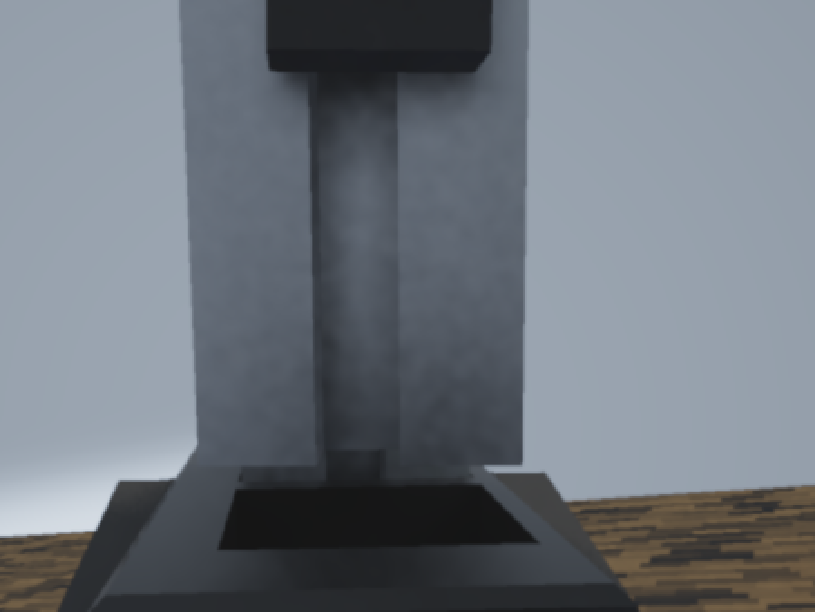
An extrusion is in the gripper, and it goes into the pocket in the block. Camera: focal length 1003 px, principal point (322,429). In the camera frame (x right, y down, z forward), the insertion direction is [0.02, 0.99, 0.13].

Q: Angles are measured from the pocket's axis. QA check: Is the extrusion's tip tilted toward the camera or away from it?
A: The tip is tilted 2.0° away from the camera.
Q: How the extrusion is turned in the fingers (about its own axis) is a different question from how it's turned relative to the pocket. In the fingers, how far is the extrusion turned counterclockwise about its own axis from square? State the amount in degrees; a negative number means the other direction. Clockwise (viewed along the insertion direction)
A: -6.5
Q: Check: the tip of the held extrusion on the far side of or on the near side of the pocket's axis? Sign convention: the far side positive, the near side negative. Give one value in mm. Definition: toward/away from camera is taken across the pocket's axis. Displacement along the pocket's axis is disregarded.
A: -3
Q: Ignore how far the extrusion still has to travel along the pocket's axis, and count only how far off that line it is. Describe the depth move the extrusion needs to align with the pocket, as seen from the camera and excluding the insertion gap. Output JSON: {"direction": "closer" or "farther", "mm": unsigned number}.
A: {"direction": "farther", "mm": 3}
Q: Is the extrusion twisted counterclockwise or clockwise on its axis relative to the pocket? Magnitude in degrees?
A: Clockwise, 6.8°
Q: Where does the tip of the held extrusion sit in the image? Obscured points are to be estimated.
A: (365,438)
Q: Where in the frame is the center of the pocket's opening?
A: (367,512)
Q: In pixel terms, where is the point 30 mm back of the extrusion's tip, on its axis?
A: (362,148)
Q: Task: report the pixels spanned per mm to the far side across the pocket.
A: 1.9
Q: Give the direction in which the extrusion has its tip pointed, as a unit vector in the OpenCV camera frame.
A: [0.02, 0.99, 0.16]
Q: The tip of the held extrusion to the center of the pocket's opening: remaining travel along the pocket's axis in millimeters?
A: 9 mm
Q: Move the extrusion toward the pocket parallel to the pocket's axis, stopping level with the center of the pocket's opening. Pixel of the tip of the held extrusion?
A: (366,518)
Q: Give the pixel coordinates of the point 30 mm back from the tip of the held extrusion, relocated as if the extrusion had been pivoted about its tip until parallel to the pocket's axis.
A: (362,149)
